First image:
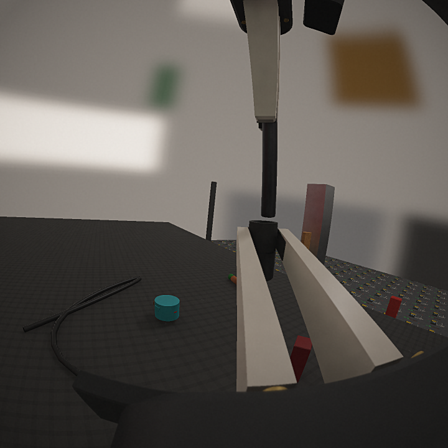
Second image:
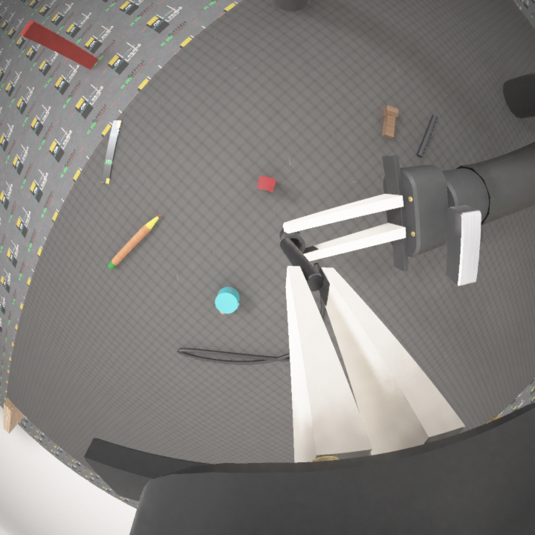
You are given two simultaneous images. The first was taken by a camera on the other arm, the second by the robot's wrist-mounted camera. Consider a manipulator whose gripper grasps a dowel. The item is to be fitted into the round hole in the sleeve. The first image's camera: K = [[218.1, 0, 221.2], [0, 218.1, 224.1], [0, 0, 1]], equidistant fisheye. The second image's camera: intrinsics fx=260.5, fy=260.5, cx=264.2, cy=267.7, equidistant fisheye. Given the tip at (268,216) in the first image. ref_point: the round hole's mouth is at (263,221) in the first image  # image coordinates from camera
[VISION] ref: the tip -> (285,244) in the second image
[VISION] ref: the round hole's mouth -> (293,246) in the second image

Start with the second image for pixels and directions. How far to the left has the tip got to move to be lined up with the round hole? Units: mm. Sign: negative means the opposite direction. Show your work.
Tip at (285,244), round hole at (293,246)
Gap along the axis ≈ 3.4 mm
Pushed straight in, it lands at (285,243)
Its miss has a component of 6.7 px to the left
Scale that way ≈ 1.24 px/mm
Offset = 6.7 / 1.24 = 5.4 mm
Answer: -5.4
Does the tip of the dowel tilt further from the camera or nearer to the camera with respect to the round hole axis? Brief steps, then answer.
If it were straight, the dowel would be seen about 16° from end-on
It's seen about 20° from end-on
Its back end leans 20 - 16 = 4° further from the camera, so its tip points nearer to the camera
Answer: Nearer
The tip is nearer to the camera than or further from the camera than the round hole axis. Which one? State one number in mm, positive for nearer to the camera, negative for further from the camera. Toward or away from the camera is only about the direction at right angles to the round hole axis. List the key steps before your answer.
The second image: tip at (285,244), round hole at (293,246)
The first image: tip at (268,216), round hole at (263,221)
Let g be the gap along the axis, d the offset away from the second image's camera, and s the offset to the right in the second image
s ≈ -5.4 mm
In the second image it looks -3.6 mm out along the axis: 0.29 g + 0.96 d + 0.04 s = -3.6
In the first image it looks 4.0 mm out along the axis: 1.0 g - 0.03 d - 0.09 s = 4.0
Solving: g = 3.4 mm, d = -4.5 mm
Answer: 4.5
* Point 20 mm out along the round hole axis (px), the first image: (265,191)
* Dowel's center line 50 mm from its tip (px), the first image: (269,142)
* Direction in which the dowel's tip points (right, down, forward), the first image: [0.00, 0.97, 0.25]
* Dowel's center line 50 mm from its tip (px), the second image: (302,266)
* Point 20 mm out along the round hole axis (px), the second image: (296,253)
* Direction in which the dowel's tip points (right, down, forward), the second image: [-0.13, -0.35, 0.93]
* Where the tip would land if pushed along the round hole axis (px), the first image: (267,221)
